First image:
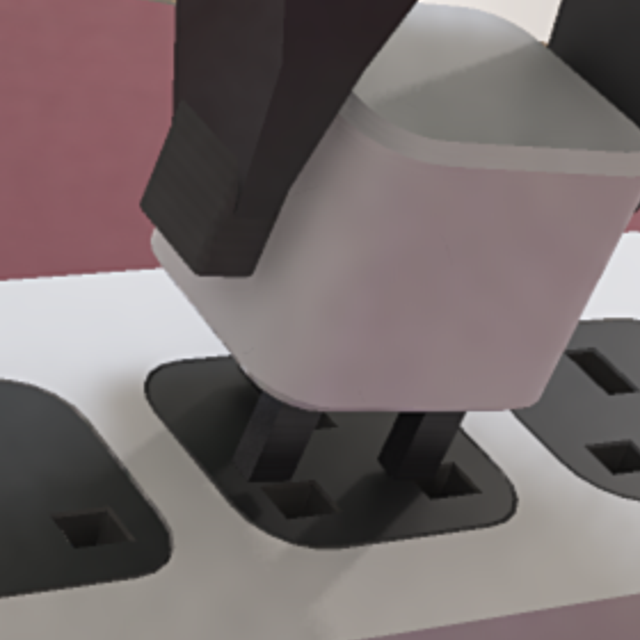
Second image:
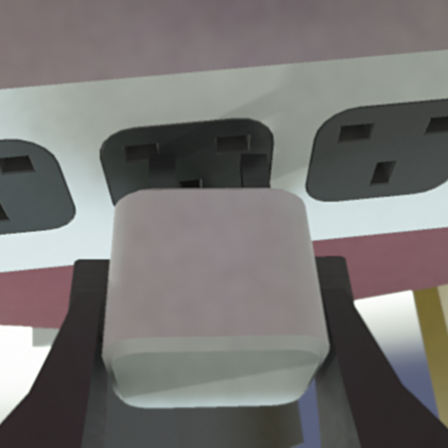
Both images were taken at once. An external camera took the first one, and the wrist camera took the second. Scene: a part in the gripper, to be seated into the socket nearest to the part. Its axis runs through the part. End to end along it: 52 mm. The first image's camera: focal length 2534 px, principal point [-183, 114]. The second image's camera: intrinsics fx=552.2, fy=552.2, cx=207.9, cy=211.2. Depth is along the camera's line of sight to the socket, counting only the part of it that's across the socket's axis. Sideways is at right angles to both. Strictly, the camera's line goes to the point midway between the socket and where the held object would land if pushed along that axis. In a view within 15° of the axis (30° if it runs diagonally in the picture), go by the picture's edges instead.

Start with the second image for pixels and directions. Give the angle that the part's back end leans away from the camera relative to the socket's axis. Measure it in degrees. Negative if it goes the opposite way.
0

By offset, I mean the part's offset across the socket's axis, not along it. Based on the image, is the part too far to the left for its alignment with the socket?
No

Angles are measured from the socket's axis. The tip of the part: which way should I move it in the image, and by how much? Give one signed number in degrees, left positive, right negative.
4°

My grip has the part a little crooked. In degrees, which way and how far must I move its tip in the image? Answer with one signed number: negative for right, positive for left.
4°

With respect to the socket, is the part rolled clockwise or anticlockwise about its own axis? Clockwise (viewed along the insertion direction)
clockwise

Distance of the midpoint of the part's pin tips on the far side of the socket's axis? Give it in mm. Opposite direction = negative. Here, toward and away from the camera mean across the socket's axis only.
3

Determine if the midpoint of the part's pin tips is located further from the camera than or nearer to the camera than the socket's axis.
further
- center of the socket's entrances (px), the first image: [329, 441]
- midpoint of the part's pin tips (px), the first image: [293, 425]
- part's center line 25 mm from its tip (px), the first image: [368, 260]
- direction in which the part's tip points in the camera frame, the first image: [-0.28, 0.85, 0.45]
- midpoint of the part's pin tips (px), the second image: [206, 182]
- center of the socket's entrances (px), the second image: [189, 174]
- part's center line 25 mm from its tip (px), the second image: [210, 266]
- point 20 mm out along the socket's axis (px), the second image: [196, 239]
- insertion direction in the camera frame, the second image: [-0.10, -0.81, 0.58]
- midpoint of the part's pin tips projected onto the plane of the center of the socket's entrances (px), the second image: [206, 179]
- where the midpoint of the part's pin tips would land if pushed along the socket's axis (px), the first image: [291, 431]
